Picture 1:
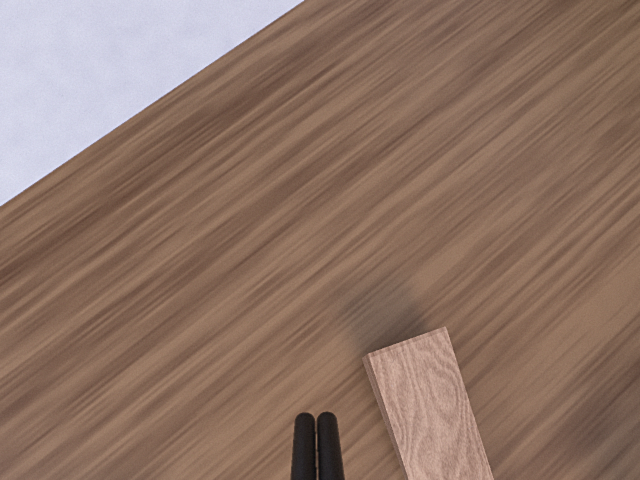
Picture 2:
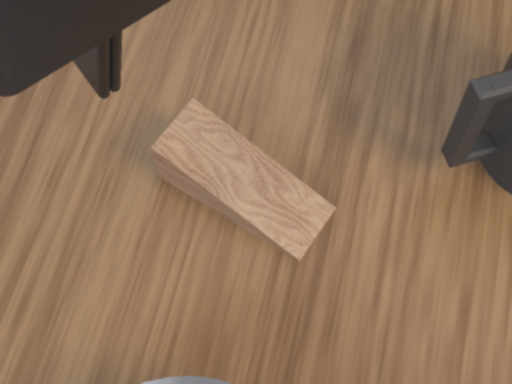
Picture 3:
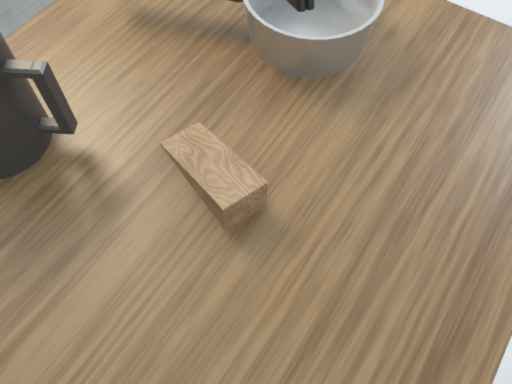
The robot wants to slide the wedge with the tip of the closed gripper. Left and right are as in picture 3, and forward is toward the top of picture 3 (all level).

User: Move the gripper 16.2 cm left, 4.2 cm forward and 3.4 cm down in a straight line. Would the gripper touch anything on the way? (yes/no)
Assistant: no
